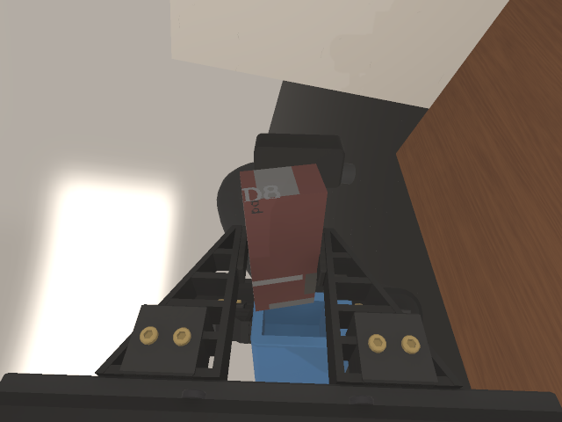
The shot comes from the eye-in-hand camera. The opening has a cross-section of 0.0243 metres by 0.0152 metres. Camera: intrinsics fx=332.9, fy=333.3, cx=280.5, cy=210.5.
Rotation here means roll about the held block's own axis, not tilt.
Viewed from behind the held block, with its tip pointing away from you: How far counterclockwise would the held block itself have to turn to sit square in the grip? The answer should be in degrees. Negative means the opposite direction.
-11
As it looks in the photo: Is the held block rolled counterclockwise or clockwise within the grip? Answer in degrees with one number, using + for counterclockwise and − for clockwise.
11
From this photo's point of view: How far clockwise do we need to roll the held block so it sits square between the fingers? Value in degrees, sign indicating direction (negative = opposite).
11
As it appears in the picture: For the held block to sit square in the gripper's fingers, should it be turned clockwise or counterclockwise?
Clockwise
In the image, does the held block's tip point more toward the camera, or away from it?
Away
